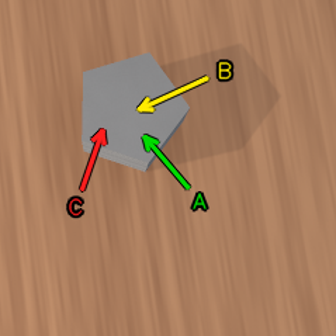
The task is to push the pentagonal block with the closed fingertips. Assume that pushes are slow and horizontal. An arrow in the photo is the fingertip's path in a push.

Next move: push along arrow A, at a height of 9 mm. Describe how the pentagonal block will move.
It slides along with almost no turn.
